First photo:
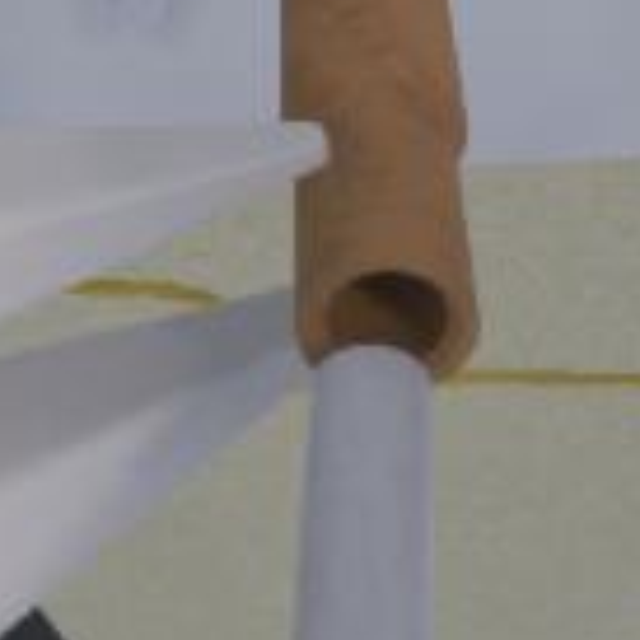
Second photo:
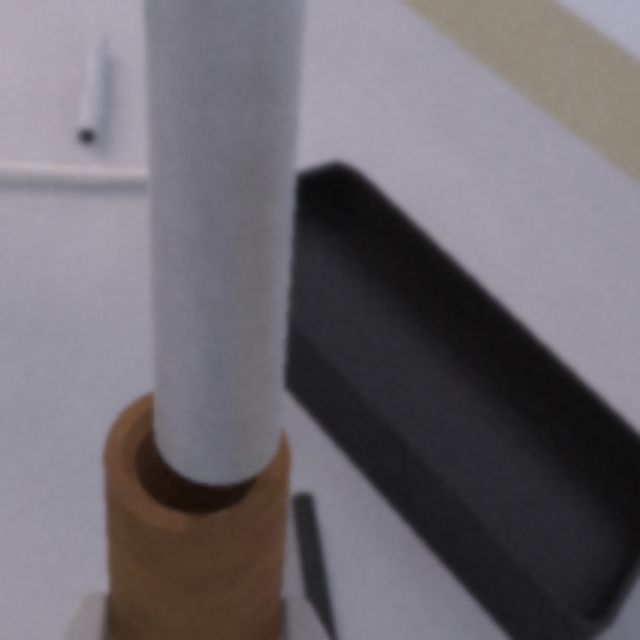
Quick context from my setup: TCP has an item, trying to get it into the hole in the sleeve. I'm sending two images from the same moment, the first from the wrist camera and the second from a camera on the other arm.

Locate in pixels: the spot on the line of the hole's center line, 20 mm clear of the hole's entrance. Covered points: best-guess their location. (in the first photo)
x=400, y=510
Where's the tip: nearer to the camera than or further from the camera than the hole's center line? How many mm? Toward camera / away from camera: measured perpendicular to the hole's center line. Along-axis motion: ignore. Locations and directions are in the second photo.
Nearer, 2.2 mm
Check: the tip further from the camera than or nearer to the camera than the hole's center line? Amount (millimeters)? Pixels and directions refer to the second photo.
Nearer, 2.2 mm
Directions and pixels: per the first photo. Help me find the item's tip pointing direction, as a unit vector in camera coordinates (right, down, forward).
[0.05, -0.55, 0.83]
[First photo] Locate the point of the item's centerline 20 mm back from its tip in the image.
x=364, y=590
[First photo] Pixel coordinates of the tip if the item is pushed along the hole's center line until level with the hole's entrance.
x=369, y=349
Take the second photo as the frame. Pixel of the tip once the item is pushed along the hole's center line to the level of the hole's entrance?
x=216, y=475
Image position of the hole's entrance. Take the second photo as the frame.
x=197, y=452
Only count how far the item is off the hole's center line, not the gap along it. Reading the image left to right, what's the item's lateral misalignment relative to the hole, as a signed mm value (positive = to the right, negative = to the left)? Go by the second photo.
+1.6 mm
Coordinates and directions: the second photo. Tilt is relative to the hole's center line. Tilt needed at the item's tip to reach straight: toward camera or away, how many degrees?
Toward, 4°
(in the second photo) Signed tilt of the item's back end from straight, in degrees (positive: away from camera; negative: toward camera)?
-4°
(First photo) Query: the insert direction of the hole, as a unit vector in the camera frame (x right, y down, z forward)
[-0.01, -0.54, 0.84]
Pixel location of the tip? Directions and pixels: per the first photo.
x=371, y=390
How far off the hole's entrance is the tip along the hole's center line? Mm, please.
4.9 mm
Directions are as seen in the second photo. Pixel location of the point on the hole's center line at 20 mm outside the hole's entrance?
x=199, y=252
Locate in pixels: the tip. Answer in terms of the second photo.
x=217, y=429
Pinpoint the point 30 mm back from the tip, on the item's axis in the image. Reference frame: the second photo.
x=222, y=104
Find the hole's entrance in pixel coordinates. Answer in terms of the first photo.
x=387, y=327
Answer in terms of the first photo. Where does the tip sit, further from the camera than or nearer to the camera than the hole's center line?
Further
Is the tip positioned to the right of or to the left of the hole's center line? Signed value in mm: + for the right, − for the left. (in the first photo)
-1.6
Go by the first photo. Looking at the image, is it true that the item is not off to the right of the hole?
Yes
